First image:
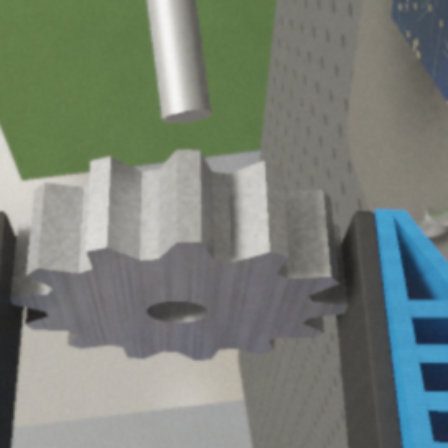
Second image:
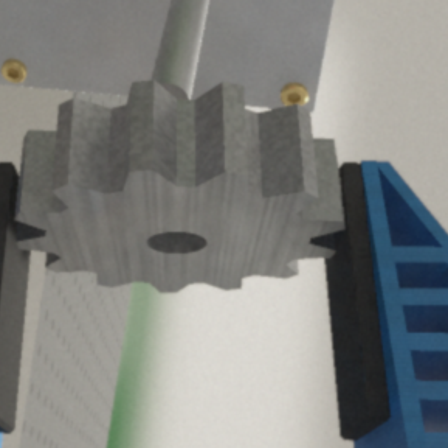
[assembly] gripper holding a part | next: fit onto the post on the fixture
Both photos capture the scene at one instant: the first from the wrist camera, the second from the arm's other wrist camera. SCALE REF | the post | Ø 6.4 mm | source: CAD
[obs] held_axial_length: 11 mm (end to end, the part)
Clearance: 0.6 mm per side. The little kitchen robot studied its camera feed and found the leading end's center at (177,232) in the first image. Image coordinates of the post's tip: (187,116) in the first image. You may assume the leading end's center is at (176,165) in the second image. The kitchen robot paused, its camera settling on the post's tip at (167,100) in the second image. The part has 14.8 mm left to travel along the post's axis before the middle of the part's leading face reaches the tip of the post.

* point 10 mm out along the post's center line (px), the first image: (197,192)
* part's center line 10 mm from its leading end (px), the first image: (177,306)
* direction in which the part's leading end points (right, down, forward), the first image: [0.03, -0.89, 0.45]
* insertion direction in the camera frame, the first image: [-0.12, -0.99, 0.12]
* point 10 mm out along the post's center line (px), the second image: (157,145)
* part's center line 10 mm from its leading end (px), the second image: (176,237)
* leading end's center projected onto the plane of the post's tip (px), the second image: (189,96)
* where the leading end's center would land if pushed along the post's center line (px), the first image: (162,121)
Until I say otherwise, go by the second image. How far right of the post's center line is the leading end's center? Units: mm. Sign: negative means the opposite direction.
+3.0
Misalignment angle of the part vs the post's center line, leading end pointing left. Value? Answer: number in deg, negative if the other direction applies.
+10
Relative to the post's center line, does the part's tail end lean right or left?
right
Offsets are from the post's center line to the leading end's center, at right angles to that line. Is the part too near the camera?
Yes
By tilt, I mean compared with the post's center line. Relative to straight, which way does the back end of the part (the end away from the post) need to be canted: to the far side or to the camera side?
Camera side
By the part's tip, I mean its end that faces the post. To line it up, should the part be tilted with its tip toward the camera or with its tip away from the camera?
Tilt it 19° with its tip away from the camera.
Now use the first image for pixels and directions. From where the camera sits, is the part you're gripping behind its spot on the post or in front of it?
Behind
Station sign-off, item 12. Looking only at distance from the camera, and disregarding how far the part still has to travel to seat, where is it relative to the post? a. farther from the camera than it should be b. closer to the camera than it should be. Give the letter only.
a
